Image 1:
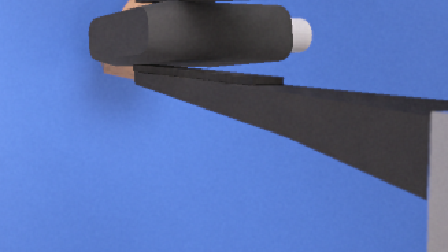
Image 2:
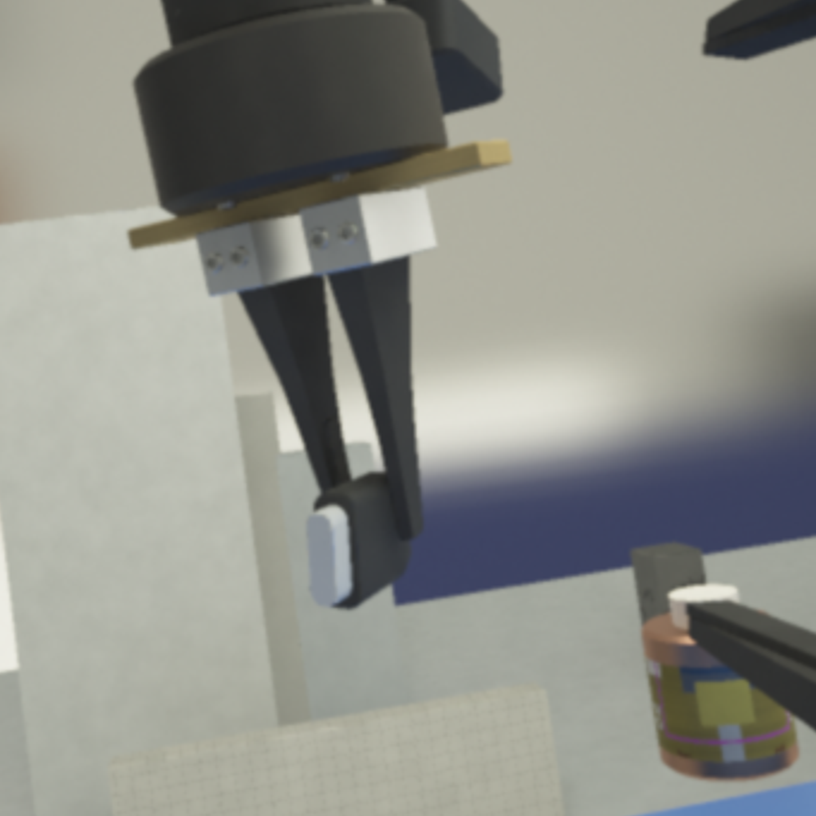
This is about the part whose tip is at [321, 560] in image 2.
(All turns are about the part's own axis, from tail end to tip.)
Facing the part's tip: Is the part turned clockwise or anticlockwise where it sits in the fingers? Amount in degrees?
7° clockwise
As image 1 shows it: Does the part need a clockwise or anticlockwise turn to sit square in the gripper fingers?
clockwise
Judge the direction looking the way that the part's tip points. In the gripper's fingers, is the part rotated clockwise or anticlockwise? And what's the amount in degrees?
7° anticlockwise
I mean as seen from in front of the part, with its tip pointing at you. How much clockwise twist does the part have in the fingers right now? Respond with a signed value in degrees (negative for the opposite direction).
7
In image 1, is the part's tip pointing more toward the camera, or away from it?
away
